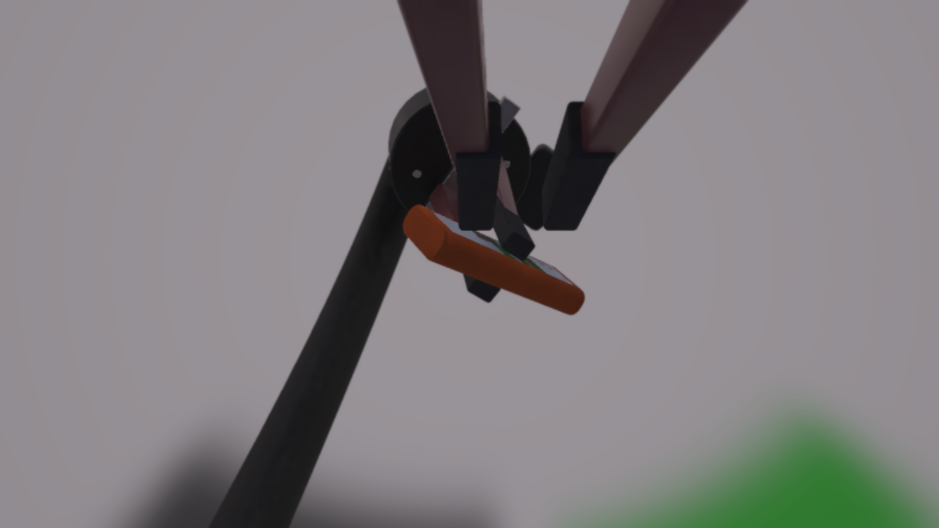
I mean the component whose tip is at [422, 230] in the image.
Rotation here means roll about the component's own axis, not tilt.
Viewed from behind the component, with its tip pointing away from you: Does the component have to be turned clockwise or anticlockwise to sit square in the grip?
Anticlockwise
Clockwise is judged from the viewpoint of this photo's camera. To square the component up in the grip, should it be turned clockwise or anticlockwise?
Clockwise
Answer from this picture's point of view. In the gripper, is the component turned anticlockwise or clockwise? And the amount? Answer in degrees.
Anticlockwise, 8 degrees
